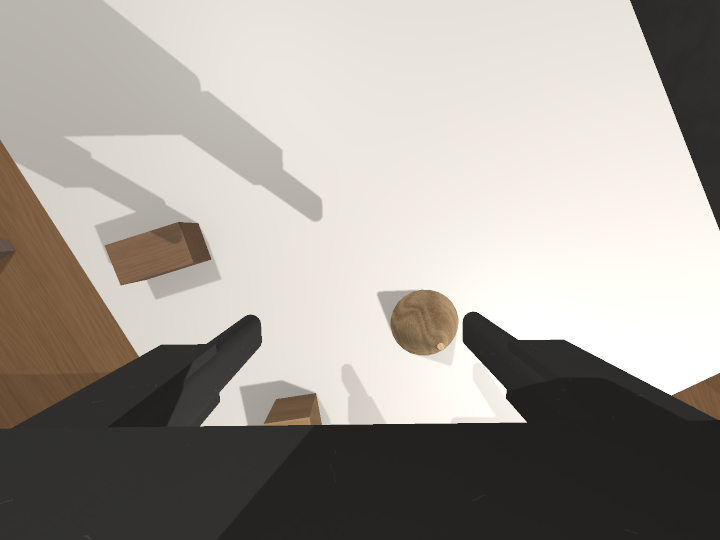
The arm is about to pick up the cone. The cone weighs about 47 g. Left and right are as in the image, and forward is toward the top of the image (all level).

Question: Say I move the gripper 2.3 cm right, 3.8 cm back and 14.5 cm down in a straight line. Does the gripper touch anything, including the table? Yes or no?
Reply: Yes
